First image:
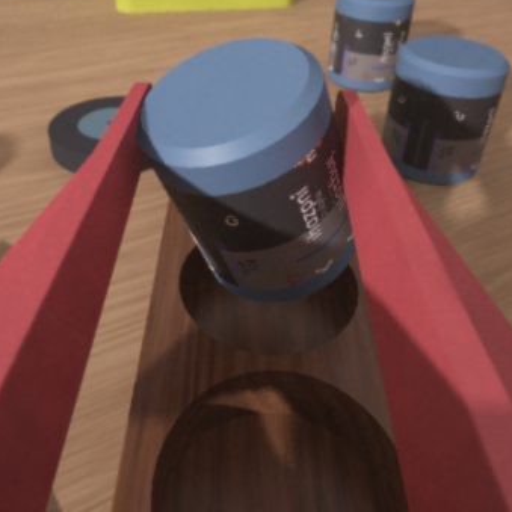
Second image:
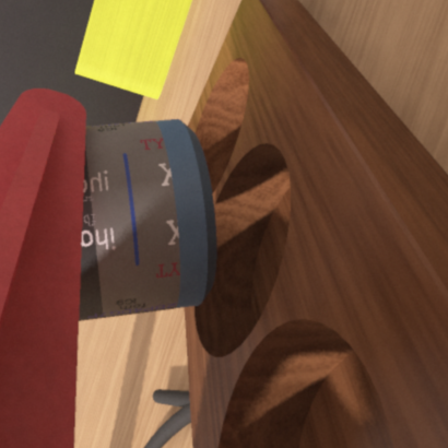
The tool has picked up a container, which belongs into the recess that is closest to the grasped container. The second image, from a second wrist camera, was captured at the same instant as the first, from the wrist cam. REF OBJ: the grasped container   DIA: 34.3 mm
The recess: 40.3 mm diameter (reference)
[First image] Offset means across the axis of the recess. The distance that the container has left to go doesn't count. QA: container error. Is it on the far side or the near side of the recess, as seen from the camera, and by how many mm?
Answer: Far side, 3.9 mm

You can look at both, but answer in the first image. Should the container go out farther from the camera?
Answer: No

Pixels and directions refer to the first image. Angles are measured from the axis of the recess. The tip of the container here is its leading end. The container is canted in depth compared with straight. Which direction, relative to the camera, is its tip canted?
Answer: Away from the camera

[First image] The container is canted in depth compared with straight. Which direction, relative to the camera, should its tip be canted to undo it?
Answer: Toward the camera

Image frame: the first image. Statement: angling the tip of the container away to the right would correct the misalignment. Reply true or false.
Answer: false

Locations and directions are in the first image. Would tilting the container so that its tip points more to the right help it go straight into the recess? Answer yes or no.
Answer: no

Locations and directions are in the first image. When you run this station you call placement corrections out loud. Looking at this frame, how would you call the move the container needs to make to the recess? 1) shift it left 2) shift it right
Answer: 1

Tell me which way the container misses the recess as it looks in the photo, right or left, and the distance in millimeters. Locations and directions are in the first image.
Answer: Right, 2.6 millimeters
